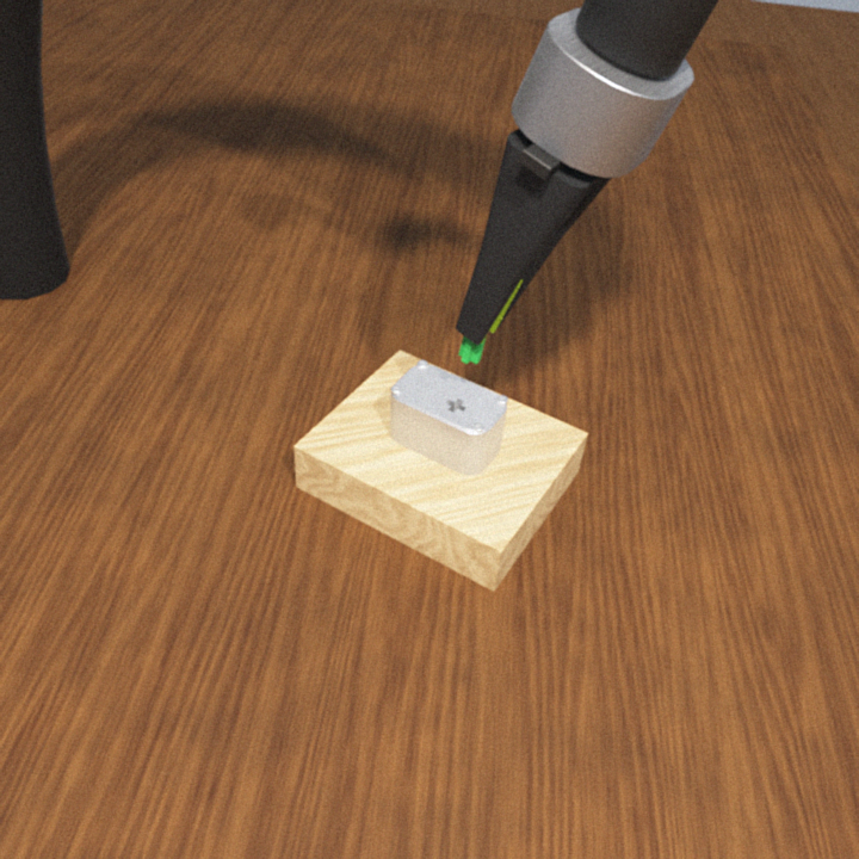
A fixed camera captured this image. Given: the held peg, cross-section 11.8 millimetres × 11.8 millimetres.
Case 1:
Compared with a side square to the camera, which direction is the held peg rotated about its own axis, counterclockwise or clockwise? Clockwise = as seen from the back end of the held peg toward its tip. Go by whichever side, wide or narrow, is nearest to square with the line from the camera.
Clockwise

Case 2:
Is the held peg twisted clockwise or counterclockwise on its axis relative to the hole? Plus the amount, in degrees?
0°

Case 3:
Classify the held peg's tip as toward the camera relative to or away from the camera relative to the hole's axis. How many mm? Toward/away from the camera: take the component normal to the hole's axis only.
Away, 4.9 mm

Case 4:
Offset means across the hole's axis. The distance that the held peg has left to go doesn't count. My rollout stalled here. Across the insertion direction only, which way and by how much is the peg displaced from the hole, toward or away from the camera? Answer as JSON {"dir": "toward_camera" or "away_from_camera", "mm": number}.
{"dir": "away_from_camera", "mm": 4.9}

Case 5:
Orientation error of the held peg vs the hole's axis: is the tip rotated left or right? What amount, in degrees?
Left, 6°

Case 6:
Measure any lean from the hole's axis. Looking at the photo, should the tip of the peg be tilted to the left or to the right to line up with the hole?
To the right.

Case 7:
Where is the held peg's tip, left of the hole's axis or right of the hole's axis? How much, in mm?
Right, 4.4 mm

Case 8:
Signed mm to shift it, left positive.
4.4 mm
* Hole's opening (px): [455, 405]
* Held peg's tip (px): [468, 358]
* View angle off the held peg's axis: 57°
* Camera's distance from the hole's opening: 50.6 cm
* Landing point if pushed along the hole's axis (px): [463, 400]
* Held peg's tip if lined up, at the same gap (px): [460, 363]
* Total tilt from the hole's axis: 8°
